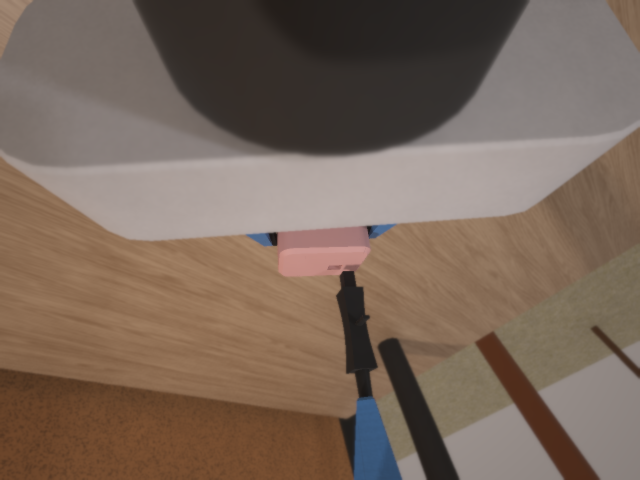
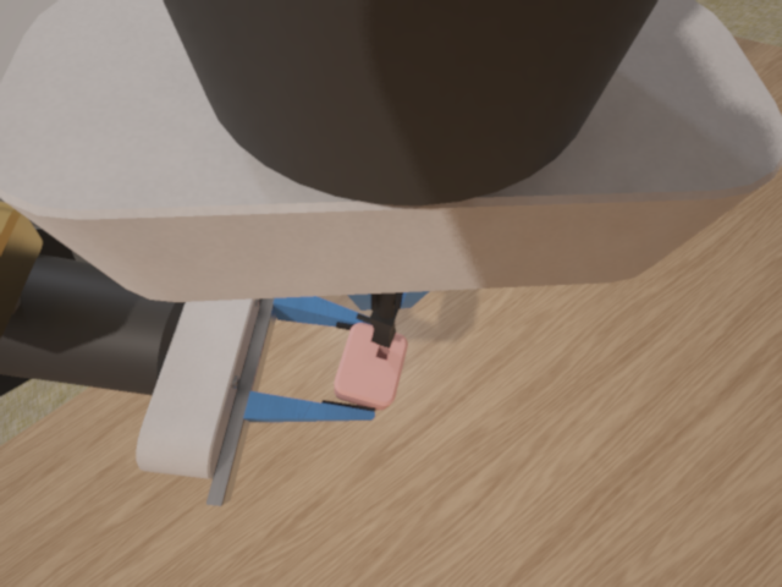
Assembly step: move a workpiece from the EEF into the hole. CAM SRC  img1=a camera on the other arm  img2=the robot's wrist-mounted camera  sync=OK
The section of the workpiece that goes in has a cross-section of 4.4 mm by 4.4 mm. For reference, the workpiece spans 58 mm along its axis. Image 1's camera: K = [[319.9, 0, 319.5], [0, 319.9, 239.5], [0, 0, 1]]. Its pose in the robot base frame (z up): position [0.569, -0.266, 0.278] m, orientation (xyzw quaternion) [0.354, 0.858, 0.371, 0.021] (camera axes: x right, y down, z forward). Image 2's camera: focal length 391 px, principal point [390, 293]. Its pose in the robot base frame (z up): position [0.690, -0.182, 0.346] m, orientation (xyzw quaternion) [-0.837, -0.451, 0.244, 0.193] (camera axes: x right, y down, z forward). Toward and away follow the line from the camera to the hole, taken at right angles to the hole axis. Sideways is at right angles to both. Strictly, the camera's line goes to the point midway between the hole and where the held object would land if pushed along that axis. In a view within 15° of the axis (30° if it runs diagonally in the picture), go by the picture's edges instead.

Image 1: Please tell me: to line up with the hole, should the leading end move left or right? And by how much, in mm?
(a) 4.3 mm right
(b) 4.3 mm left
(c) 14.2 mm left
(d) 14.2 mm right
b

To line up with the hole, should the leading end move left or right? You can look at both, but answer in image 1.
left

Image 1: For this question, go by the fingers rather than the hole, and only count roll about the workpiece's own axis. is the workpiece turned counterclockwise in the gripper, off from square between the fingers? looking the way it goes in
no

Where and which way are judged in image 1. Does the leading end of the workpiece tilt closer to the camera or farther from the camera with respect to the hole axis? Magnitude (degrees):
6° farther

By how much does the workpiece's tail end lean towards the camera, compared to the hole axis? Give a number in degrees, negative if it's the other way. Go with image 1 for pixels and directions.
6

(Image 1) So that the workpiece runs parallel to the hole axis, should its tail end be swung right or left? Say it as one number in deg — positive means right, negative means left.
-1

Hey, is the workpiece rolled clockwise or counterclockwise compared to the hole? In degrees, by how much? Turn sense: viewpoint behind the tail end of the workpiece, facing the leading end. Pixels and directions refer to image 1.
Unclear from this view: probably between 23° clockwise and 5° counterclockwise. A closer look or another angle would help.

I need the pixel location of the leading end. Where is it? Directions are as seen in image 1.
[346, 273]

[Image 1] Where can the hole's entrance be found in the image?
[334, 267]

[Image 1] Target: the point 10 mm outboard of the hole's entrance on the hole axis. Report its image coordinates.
[337, 293]

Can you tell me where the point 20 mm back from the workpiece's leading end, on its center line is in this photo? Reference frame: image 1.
[354, 326]

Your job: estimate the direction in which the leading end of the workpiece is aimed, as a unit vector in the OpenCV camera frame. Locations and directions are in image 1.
[-0.10, -0.85, 0.51]

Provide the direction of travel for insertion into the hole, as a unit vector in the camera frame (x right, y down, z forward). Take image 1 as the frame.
[-0.09, -0.90, 0.42]

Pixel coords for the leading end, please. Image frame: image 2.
[383, 341]

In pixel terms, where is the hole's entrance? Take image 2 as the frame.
[383, 353]

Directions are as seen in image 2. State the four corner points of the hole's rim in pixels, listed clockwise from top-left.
[379, 346], [390, 349], [387, 360], [375, 357]

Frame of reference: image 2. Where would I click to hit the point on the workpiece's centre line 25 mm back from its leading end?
[384, 321]

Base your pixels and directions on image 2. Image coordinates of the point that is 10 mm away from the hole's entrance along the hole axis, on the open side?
[386, 347]

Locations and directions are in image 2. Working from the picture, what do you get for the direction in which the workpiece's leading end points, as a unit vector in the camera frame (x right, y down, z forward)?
[-0.04, 0.41, 0.91]

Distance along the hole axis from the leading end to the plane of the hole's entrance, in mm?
2.9 mm

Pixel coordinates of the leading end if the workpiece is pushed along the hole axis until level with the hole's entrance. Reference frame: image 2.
[382, 343]

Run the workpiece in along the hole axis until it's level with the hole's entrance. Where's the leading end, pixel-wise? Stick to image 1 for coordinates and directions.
[345, 266]

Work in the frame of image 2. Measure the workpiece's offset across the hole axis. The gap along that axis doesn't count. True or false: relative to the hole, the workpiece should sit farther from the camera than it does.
False

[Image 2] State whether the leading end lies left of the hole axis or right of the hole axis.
left

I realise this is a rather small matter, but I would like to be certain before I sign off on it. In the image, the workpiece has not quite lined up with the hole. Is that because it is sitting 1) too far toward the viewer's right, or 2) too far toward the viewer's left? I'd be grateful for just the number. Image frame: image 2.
2
